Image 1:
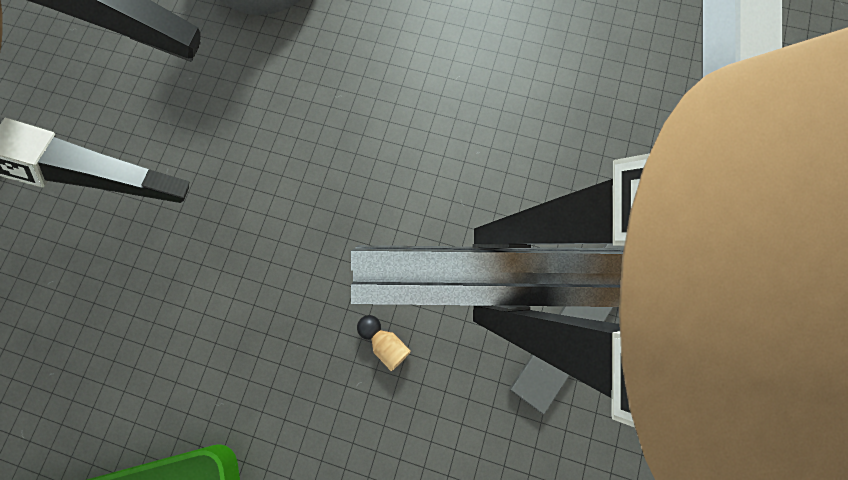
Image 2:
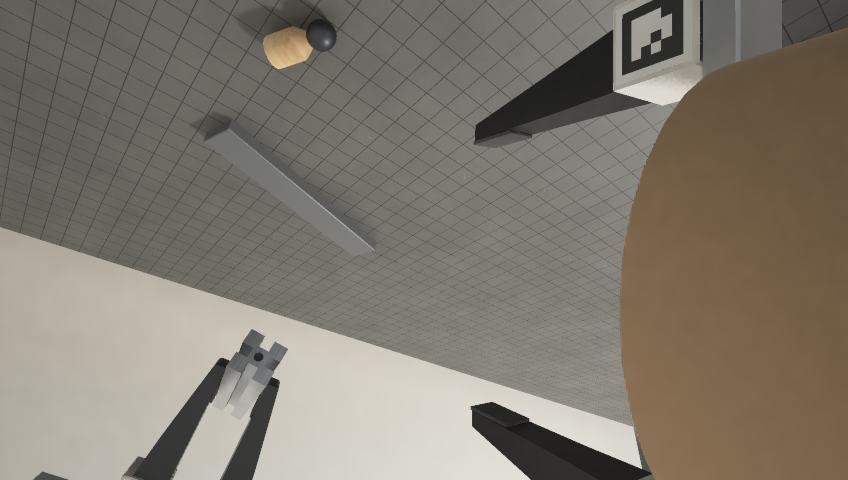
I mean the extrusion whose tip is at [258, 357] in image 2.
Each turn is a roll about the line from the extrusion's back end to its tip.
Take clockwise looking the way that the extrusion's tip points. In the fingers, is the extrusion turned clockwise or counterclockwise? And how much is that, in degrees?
Counterclockwise, 7 degrees
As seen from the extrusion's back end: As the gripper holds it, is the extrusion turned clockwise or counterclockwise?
Counterclockwise
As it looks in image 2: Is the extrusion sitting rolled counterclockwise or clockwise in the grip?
Clockwise
